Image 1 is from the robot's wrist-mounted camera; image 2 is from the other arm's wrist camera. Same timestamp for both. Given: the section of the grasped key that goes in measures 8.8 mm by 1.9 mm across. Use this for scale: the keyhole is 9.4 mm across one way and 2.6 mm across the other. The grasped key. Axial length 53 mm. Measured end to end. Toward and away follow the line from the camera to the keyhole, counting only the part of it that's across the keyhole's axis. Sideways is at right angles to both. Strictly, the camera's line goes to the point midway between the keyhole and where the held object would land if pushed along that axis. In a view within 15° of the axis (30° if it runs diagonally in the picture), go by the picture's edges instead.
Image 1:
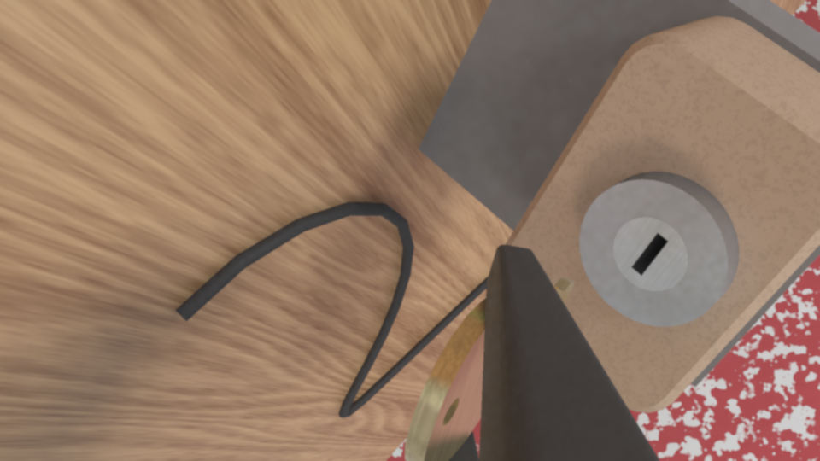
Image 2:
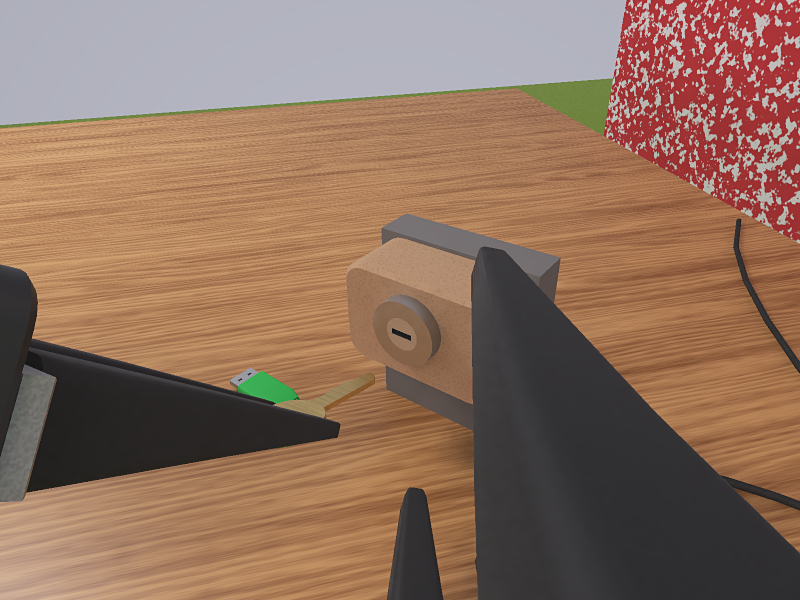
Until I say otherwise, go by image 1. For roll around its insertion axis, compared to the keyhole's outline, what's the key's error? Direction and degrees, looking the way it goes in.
Counterclockwise 13°

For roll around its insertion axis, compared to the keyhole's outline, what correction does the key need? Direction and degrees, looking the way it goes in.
Clockwise 13°

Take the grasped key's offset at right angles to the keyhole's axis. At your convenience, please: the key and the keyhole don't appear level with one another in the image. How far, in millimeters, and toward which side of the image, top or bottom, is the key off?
Toward the top, 4 mm

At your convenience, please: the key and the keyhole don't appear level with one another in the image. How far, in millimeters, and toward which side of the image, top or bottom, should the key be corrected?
Toward the bottom, 4 mm

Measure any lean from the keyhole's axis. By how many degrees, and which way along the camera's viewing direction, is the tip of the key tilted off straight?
8° away from the camera

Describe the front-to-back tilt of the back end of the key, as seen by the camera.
Leaning toward the camera

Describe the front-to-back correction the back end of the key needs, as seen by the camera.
Leaning away from the camera

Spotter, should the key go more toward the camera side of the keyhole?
Yes

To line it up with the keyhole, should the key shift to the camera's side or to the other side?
the camera's side

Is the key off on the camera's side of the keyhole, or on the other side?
the other side
